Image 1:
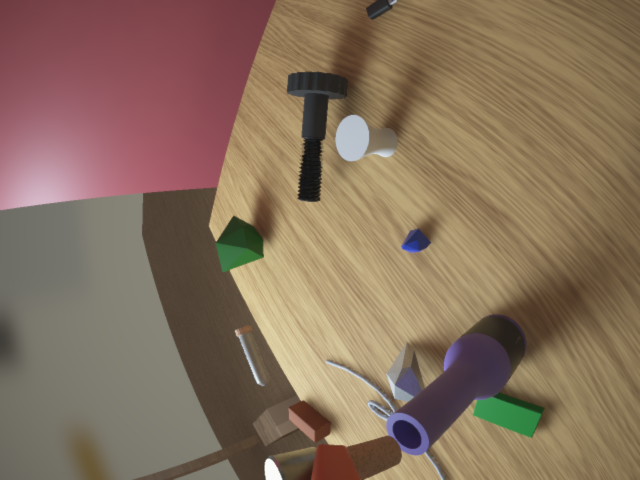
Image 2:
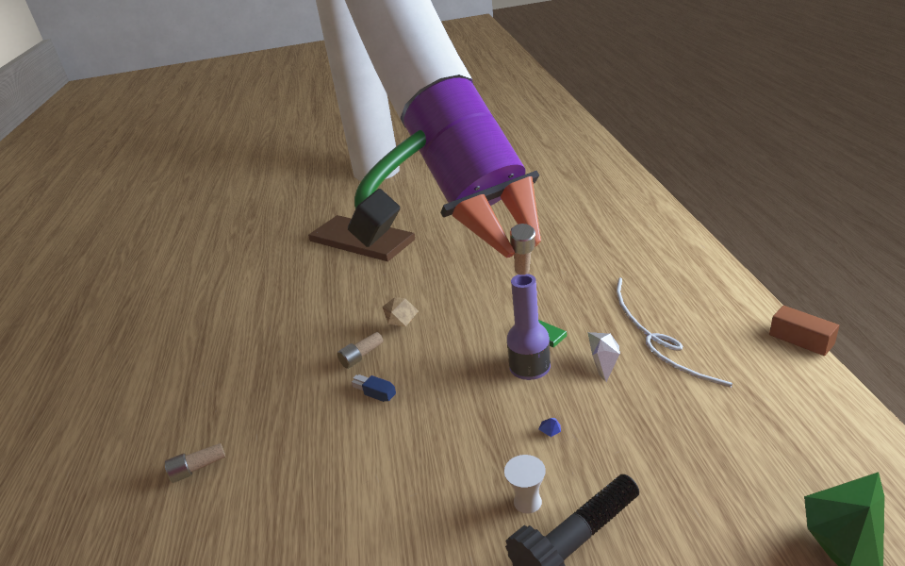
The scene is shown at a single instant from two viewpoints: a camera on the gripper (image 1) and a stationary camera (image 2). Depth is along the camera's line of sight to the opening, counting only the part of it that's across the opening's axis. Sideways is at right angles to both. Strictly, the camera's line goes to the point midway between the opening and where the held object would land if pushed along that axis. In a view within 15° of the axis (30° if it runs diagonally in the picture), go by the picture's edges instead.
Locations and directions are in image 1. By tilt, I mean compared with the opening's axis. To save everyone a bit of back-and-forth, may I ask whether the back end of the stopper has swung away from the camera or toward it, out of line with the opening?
Toward
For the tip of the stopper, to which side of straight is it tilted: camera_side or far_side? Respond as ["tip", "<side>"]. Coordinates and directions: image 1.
["tip", "far_side"]
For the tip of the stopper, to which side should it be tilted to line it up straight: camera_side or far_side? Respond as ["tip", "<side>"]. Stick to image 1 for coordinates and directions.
["tip", "camera_side"]
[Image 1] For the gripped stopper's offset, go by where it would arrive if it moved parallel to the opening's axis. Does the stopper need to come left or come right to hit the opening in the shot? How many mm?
Left, 0.8 mm
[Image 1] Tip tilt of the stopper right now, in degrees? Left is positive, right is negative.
-16°
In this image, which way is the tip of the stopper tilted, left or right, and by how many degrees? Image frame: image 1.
Right, 16 degrees
